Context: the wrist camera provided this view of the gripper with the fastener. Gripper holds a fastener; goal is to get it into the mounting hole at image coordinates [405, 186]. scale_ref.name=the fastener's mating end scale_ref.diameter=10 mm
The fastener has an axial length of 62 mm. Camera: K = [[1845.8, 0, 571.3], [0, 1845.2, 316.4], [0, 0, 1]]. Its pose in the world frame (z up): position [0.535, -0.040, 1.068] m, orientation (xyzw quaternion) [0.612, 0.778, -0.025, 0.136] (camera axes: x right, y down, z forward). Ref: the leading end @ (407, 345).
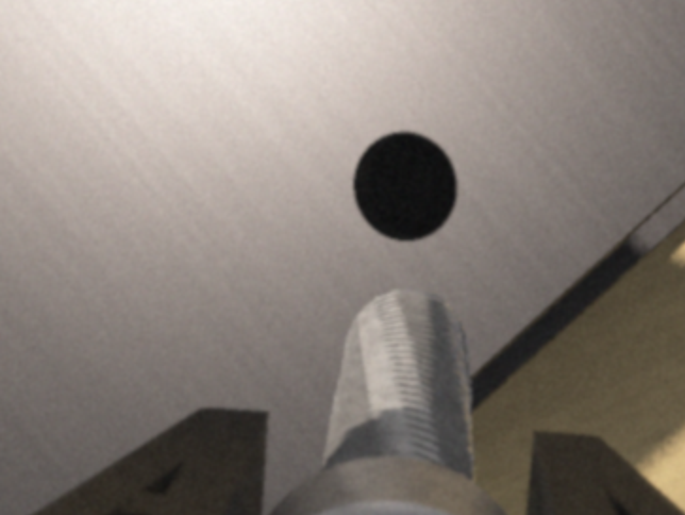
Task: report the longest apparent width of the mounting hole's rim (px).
111
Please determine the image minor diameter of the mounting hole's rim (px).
104
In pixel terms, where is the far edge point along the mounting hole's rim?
(355, 201)
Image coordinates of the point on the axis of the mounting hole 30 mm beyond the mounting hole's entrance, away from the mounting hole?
(281, 208)
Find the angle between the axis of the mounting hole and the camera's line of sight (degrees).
20
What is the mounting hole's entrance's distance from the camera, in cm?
17.8 cm
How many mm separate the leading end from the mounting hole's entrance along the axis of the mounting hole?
26 mm
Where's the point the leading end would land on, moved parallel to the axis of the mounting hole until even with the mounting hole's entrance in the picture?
(498, 306)
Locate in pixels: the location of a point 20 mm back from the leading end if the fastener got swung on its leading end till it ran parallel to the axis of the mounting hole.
(315, 385)
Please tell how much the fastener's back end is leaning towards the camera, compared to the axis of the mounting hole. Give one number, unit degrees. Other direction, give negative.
16
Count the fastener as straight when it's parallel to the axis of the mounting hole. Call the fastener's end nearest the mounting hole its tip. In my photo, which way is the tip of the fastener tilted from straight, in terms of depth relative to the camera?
Away from the camera
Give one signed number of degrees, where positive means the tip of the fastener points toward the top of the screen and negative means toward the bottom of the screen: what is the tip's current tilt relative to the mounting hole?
11
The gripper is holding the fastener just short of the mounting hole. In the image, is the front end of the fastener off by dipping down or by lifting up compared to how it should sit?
up
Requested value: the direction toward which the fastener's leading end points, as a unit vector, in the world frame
[-0.03, -0.32, -0.95]
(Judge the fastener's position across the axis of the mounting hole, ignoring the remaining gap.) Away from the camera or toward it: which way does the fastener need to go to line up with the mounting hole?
away
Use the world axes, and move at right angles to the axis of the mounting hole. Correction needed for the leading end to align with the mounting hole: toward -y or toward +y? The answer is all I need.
-y
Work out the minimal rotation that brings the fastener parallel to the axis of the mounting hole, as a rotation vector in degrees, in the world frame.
[19, -2, 0]
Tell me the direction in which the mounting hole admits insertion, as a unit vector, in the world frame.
[0.00, 0.00, -1.00]
